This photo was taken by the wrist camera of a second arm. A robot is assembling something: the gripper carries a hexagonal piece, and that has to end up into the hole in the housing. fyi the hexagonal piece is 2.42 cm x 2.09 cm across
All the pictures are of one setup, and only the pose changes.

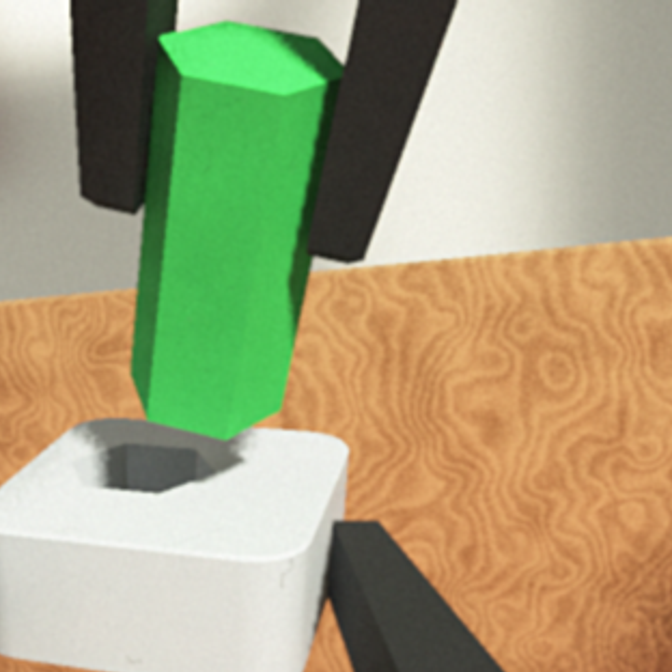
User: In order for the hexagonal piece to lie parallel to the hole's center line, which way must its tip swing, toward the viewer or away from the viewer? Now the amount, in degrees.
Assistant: Toward, 19°
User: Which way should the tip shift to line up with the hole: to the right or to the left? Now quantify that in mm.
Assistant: Left, 10.1 mm
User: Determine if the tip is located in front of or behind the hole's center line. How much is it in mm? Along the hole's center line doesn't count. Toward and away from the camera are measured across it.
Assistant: In front, 6.0 mm
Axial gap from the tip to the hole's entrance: 14.4 mm

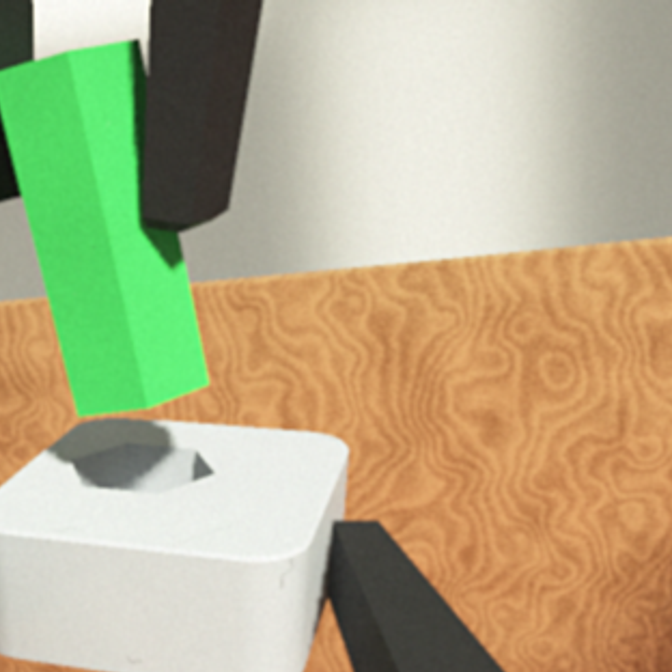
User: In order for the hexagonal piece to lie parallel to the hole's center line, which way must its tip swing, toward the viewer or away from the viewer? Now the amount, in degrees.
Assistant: Away, 5°
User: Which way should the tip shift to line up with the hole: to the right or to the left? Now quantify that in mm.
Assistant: Right, 0.1 mm
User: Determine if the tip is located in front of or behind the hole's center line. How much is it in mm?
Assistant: In front, 0.2 mm
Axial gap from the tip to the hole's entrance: 12.5 mm

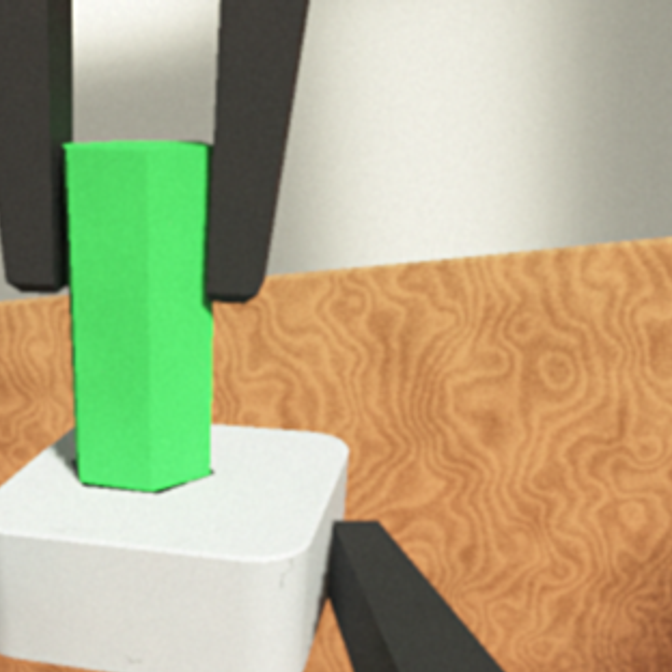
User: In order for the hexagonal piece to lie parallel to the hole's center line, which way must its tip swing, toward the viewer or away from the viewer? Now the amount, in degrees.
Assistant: Away, 1°
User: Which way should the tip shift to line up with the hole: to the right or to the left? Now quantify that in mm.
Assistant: Right, 0.1 mm
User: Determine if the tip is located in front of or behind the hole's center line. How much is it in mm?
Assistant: In front, 0.3 mm
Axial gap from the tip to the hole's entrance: 0.3 mm

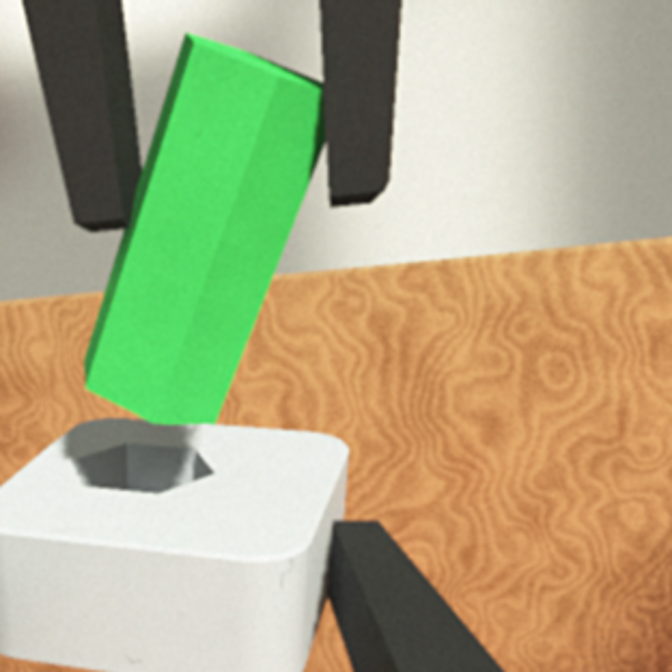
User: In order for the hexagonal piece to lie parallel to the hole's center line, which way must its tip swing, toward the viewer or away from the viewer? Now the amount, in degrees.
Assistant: Toward, 6°
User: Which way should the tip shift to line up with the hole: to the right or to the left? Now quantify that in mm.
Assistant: Left, 1.3 mm
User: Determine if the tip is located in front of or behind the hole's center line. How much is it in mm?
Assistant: In front, 2.3 mm
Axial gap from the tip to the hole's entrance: 13.5 mm

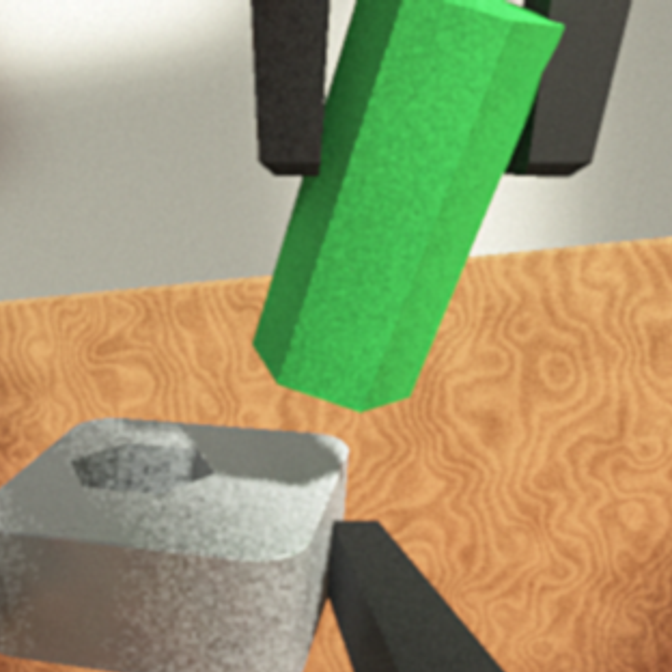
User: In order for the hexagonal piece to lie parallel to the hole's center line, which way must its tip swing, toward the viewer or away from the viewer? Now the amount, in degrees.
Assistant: Toward, 10°
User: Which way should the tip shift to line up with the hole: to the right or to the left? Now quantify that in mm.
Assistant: Left, 28.7 mm
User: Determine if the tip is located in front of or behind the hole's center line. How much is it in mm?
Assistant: In front, 11.3 mm
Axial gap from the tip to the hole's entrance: 19.2 mm

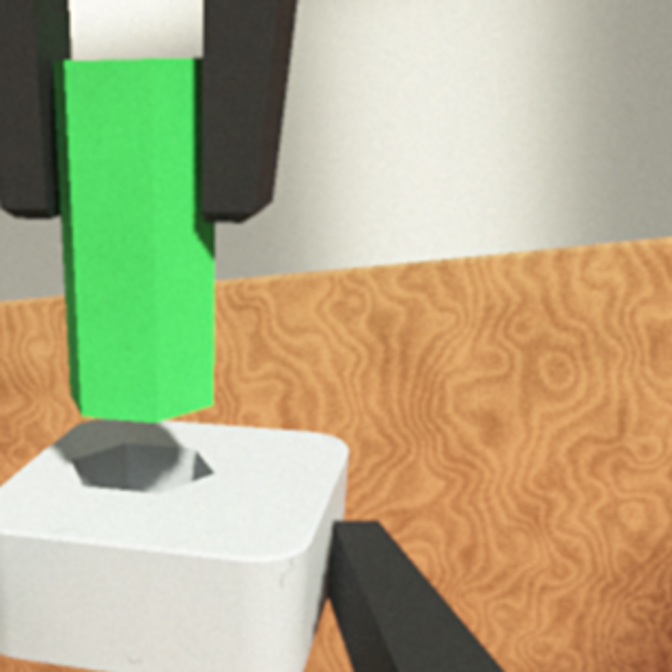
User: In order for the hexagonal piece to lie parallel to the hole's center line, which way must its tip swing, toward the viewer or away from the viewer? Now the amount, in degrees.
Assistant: 0°
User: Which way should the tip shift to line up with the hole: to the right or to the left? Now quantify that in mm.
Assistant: 0.0 mm
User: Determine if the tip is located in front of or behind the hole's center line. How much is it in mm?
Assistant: 0.0 mm
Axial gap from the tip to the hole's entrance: 11.4 mm

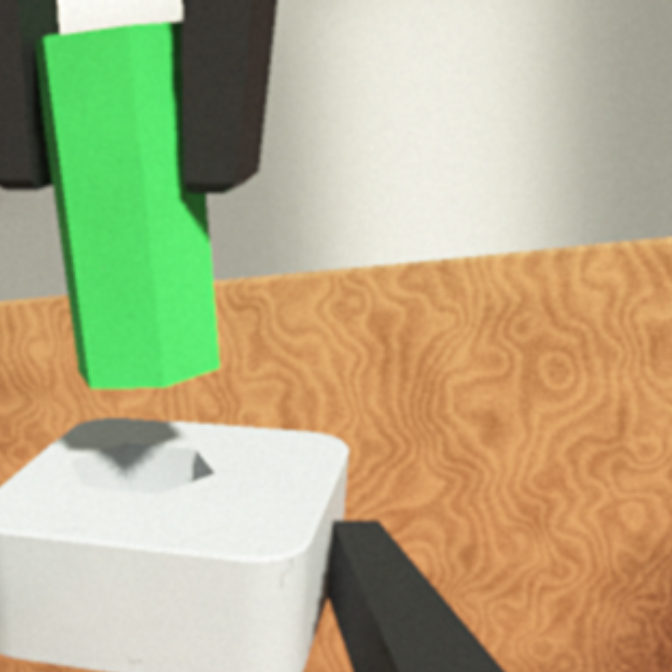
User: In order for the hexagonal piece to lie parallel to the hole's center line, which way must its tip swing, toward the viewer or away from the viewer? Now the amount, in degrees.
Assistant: Away, 1°
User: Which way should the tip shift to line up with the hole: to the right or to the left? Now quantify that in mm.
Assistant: Left, 1.3 mm
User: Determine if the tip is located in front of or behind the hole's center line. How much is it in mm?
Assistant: Behind, 3.8 mm
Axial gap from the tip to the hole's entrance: 15.2 mm

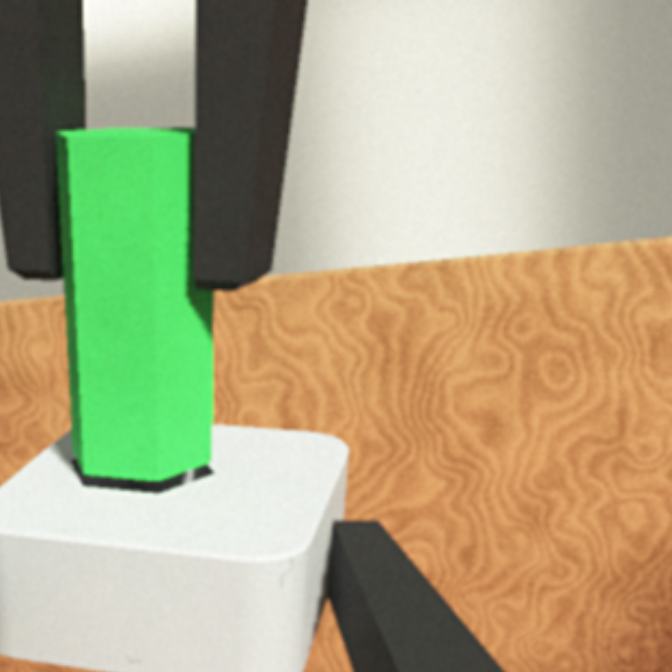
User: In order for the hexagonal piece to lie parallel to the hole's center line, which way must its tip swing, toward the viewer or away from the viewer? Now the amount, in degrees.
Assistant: 0°
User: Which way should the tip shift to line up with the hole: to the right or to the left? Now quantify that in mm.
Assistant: Right, 0.1 mm
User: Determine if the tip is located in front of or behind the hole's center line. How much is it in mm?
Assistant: In front, 0.1 mm
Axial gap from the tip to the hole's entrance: 2.1 mm
